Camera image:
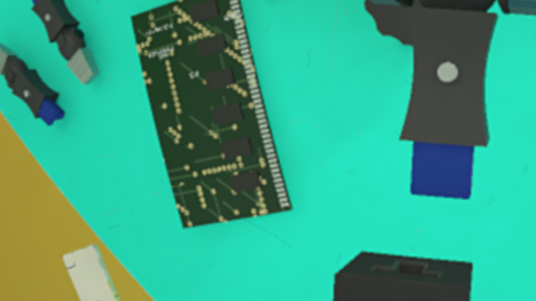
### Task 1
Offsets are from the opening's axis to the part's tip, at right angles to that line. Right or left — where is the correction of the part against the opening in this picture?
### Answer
Left
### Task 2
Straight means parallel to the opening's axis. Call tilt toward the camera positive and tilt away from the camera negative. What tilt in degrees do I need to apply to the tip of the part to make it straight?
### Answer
+6°
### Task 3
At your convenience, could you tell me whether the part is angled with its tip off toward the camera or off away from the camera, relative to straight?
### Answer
Away
